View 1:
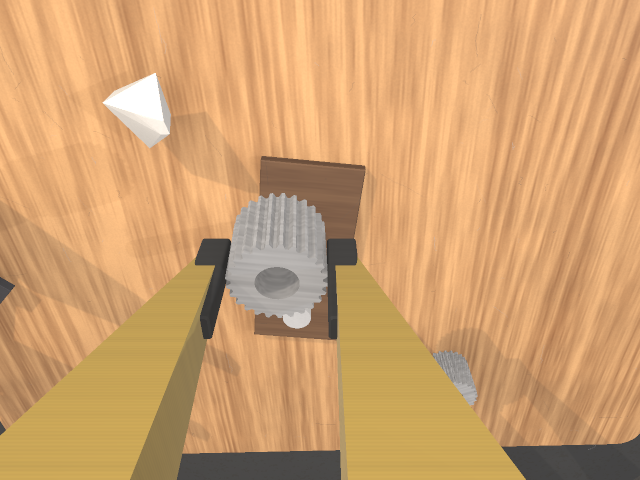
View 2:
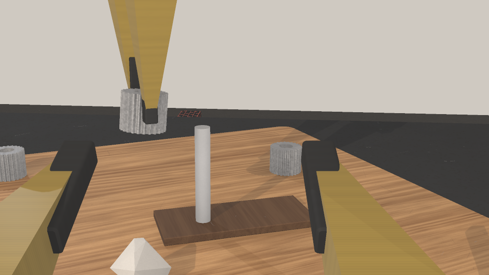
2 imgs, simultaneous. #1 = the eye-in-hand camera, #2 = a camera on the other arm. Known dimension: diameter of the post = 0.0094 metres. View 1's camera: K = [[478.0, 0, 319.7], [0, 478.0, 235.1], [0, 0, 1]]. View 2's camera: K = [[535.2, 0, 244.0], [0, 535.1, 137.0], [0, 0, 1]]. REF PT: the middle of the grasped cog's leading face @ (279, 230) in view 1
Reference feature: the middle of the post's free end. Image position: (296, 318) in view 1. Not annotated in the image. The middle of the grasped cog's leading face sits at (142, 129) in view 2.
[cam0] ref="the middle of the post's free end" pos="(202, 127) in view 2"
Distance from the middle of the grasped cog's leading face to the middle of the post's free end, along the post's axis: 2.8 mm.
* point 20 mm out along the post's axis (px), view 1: (294, 364)
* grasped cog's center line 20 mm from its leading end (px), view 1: (277, 279)
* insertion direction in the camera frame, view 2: [-0.01, 0.96, 0.27]
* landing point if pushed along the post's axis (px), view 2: (143, 134)
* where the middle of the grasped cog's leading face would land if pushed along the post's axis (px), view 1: (280, 225)

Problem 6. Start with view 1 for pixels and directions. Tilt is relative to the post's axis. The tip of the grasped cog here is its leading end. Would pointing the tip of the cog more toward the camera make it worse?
Yes

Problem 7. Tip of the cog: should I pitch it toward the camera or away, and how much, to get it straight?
Away, 5°

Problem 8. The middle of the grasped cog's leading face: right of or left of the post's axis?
left

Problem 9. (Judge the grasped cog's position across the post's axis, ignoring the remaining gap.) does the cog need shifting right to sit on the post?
yes

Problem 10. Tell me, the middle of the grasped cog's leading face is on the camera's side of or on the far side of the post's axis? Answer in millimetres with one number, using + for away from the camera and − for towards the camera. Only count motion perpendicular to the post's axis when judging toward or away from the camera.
-36.4

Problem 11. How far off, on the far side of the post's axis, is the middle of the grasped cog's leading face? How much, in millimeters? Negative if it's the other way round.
-36.4

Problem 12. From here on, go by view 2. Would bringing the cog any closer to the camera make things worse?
Yes
